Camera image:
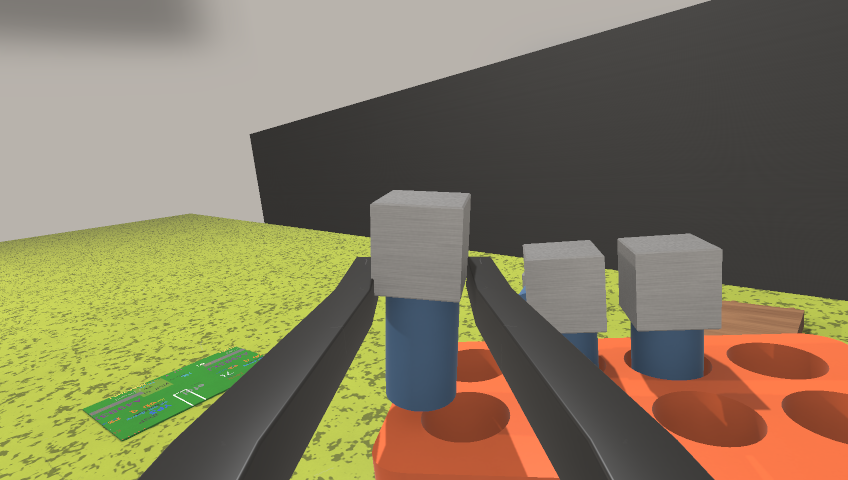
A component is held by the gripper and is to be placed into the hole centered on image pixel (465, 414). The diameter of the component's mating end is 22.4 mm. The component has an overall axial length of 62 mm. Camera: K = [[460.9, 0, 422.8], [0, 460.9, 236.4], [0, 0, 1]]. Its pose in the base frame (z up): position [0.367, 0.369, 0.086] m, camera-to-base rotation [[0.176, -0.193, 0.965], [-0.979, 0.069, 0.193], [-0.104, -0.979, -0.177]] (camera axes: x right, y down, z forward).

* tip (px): (421, 390)
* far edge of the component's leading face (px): (420, 371)
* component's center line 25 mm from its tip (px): (422, 317)
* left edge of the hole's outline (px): (420, 419)
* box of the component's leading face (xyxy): [386, 371, 456, 411]
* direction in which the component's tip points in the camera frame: [-0.02, 0.97, 0.25]
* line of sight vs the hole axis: 58°
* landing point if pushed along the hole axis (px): (423, 408)
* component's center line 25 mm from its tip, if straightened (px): (412, 315)
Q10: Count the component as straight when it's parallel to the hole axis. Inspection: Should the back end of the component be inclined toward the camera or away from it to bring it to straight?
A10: The back end should be inclined 4° away from the camera.
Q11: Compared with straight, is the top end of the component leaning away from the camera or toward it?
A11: Toward
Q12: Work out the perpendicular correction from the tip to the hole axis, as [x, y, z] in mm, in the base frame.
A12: [-3.3, -13.7, 0.0]
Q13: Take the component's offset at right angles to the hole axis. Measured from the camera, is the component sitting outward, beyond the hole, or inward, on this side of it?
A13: Outward
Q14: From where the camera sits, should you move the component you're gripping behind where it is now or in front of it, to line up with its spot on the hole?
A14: In front
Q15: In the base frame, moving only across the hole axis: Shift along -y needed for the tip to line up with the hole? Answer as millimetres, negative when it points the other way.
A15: 13.7
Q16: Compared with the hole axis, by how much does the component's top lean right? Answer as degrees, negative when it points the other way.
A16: 7
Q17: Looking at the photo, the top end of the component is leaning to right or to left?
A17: right
